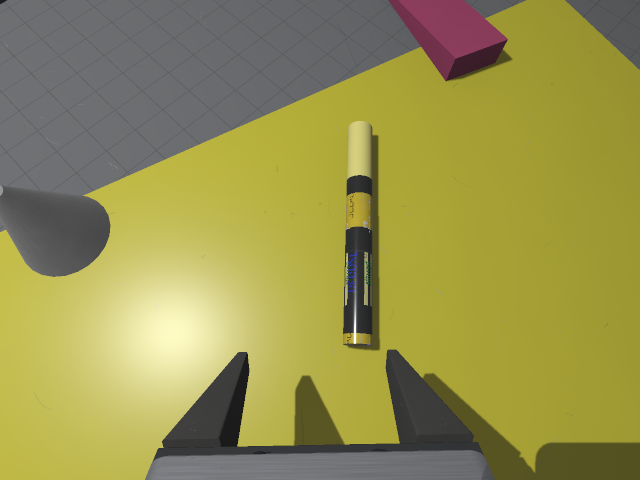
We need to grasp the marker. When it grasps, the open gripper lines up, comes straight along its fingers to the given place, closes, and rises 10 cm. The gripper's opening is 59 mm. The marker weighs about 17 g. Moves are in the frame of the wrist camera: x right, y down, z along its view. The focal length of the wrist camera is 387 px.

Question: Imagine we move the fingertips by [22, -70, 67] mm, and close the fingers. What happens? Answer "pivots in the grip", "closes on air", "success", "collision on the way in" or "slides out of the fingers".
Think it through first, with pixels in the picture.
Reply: Open fingertips: [306, 209] and [403, 207]
Their height above the table: 12 mm
Way in: clear.
The fingers overlap it by 11 mm from their tips.
Width at the pads: 15 mm
Once gripped, the pads press on it about 5° from head-on.
Weight: about 17 g
Center of mass: [358, 224]
The pads can hold that.
Answer: success
